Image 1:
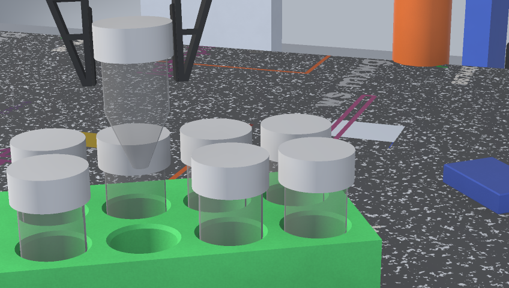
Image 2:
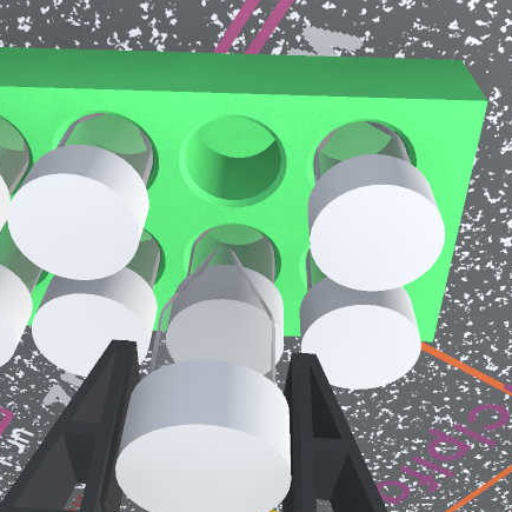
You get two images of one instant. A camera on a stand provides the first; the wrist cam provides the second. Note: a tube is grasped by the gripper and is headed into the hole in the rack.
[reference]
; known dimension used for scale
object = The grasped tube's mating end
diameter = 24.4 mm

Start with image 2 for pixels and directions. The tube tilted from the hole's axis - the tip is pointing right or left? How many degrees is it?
Left, 1°
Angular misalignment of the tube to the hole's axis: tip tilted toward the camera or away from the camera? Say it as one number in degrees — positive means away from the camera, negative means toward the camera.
-2
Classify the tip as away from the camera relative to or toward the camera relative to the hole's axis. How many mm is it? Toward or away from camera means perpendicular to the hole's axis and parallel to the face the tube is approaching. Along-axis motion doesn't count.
Away, 11 mm
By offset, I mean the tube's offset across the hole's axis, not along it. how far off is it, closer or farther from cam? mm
farther, 11 mm
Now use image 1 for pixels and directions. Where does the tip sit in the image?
(140, 166)
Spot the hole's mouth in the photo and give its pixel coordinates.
(143, 238)
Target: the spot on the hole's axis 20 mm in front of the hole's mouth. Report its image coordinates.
(141, 188)
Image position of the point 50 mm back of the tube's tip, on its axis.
(133, 36)
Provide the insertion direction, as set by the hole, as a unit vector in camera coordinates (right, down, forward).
[0.00, 0.95, 0.31]
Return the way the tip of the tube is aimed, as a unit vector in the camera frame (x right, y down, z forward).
[0.02, 0.96, 0.28]
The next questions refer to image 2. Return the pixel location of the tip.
(223, 257)
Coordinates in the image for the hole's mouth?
(232, 163)
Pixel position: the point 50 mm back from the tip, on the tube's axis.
(205, 448)
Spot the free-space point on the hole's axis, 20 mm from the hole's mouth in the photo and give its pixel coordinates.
(227, 206)
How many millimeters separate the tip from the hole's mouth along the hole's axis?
25 mm
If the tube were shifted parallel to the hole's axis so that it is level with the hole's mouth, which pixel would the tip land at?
(229, 199)
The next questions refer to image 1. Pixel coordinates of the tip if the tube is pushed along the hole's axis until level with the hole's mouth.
(143, 226)
